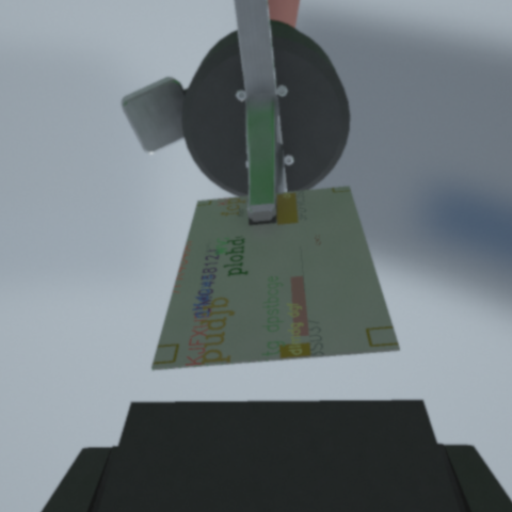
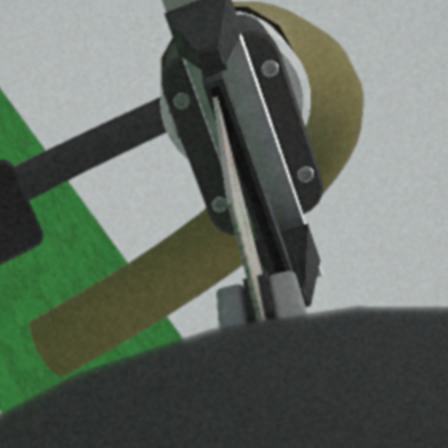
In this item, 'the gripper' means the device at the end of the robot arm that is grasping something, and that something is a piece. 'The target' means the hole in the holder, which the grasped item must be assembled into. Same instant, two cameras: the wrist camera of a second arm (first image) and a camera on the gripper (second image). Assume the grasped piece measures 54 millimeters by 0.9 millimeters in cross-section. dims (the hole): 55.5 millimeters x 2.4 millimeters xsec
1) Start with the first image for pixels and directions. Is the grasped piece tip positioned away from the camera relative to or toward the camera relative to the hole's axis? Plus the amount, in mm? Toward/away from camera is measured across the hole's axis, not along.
toward, 3 mm
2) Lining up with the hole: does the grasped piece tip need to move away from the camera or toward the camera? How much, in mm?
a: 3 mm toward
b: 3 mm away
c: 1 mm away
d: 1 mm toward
b
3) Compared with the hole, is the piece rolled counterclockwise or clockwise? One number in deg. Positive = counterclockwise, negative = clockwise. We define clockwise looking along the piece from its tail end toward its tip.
-5.3
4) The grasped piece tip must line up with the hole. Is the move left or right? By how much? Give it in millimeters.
0 mm
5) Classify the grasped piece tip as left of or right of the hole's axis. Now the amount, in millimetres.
0 mm
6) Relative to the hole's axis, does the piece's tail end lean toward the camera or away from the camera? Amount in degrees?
0.0°
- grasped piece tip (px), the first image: (274, 360)
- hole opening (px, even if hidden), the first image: (276, 409)
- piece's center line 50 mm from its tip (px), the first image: (273, 244)
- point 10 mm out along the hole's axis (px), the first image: (276, 374)
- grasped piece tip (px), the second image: (244, 212)
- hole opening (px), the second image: (253, 196)
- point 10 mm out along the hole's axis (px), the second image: (256, 208)
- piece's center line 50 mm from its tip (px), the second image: (259, 290)
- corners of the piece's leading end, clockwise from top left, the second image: (214, 103), (218, 102), (272, 312), (268, 313)
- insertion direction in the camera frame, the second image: [0.02, -0.32, 0.95]
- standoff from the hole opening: 11 mm
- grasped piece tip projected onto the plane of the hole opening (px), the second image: (241, 198)
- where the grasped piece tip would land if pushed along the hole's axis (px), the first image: (274, 399)
